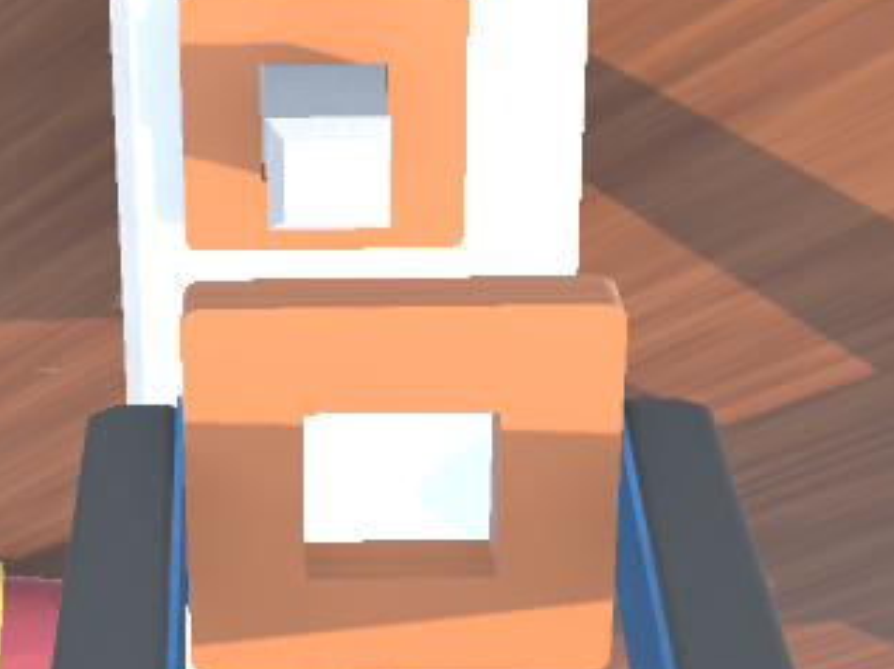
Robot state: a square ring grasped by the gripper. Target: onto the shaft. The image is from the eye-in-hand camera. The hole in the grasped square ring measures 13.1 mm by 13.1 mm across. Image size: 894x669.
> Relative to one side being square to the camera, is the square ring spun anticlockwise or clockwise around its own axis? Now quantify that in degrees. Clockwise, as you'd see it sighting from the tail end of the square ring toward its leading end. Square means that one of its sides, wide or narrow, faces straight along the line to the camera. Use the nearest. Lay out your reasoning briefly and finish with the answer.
Across its leading end, its midline runs from (187, 463) to (607, 458)
Square to the camera, that would run from (189, 482) to (607, 439)
So it's rolled about 6° clockwise
Final answer: clockwise, 6°
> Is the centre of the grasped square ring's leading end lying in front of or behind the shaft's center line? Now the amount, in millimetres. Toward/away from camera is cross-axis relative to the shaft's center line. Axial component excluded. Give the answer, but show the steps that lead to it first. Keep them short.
Leading end at (397, 461), shaft at (328, 181)
Gap along the axis ≈ 53.0 mm
Pushed straight on, it lands at (359, 135)
Its miss has a component of 43.2 px toward the viewer
Scale that way ≈ 9.4 px/mm
Offset = 43.2 / 9.4 = 4.6 mm
Final answer: in front, 4.6 mm
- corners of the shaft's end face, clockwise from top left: (283, 141), (373, 140), (373, 220), (284, 221)
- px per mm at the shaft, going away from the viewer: 9.3
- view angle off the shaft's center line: 27°
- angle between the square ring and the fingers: 17°
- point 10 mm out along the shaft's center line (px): (332, 230)
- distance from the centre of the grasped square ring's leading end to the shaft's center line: 5.7 mm
